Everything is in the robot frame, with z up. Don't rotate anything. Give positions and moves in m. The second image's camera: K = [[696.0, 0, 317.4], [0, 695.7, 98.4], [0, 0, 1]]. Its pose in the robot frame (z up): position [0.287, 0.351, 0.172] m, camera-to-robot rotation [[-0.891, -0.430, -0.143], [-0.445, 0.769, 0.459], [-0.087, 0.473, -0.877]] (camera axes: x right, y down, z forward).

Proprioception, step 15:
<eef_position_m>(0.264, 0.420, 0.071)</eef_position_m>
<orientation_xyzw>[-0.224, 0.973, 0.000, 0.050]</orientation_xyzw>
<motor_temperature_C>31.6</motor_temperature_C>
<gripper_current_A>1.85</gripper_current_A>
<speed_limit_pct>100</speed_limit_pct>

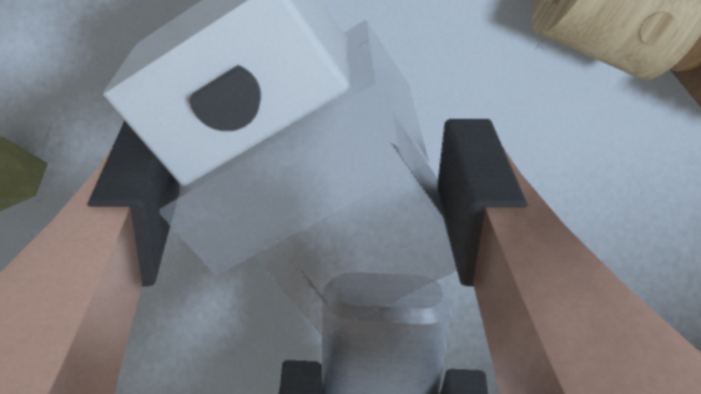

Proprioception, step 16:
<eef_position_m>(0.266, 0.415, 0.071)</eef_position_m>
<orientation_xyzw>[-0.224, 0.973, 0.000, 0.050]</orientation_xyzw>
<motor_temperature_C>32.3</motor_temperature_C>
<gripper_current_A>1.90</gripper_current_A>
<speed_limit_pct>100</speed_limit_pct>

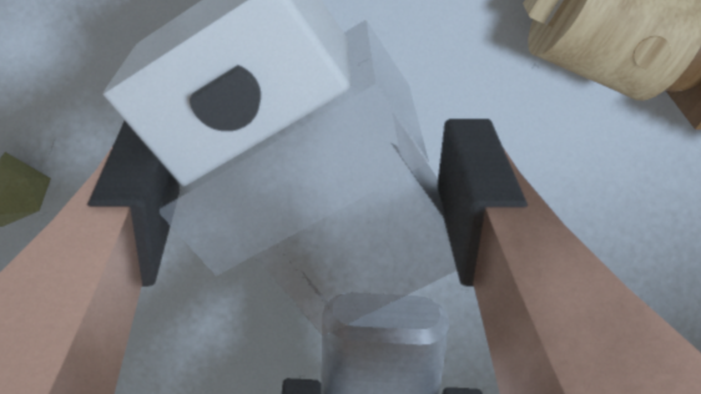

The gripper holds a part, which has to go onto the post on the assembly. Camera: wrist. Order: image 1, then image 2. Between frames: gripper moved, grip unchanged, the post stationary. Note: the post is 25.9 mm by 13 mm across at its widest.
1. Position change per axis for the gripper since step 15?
(0.002, -0.005, 0.000)
